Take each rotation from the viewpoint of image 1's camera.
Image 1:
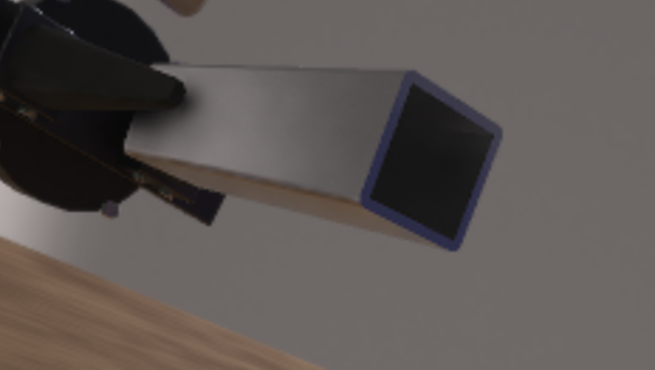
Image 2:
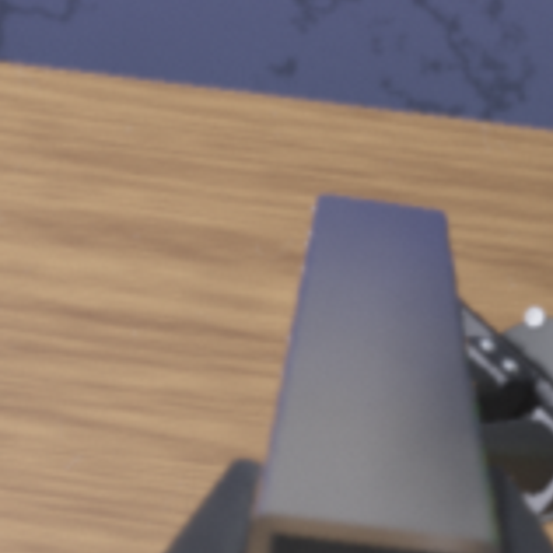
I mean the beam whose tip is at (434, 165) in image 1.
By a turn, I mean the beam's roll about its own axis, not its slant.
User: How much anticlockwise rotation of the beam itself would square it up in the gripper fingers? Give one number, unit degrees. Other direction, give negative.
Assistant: -6

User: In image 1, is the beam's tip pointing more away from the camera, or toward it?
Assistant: Toward

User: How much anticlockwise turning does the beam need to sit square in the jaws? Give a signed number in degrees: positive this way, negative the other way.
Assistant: -6
